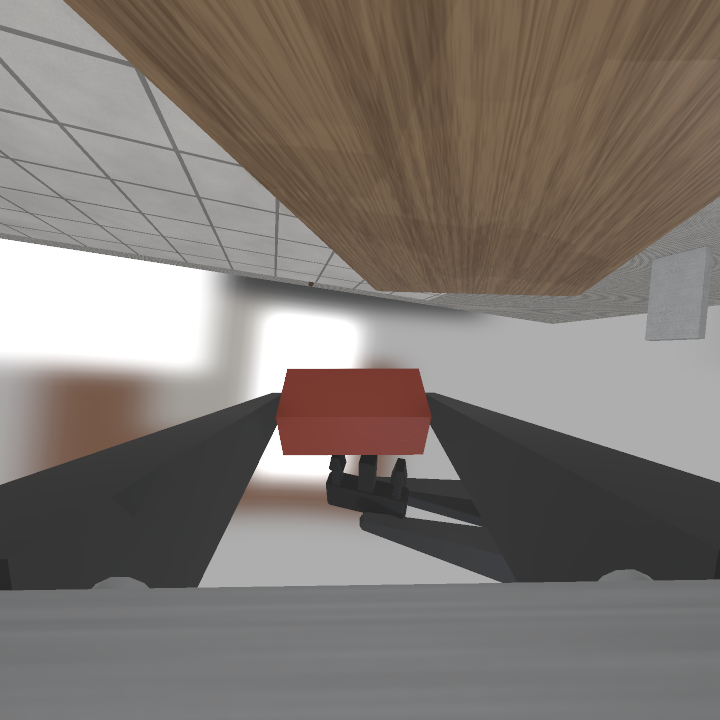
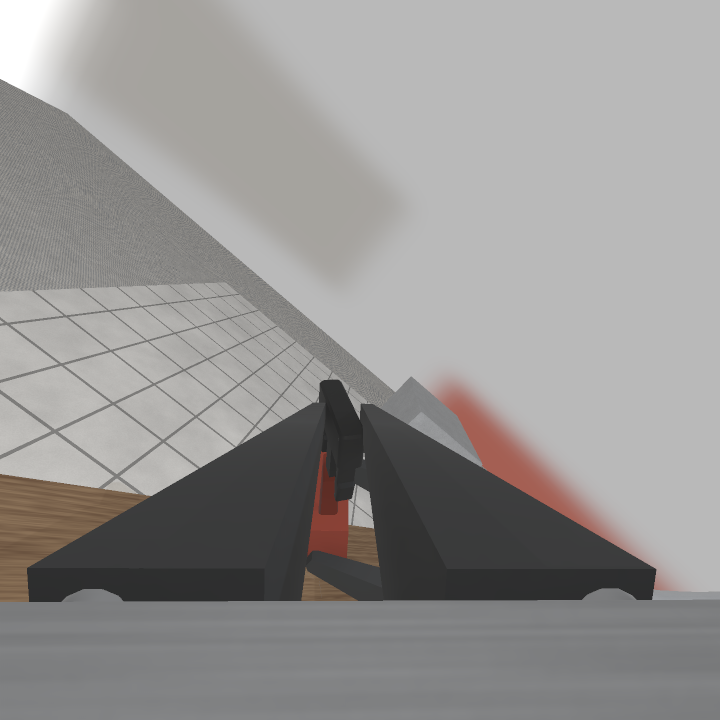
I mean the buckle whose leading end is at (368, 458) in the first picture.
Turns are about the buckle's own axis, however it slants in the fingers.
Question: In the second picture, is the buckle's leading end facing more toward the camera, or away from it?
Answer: Away
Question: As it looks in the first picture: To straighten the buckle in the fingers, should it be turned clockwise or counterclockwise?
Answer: Counterclockwise
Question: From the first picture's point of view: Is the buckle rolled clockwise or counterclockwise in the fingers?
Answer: Clockwise
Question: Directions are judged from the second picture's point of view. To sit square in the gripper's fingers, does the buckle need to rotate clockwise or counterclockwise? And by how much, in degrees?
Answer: Clockwise, 15°
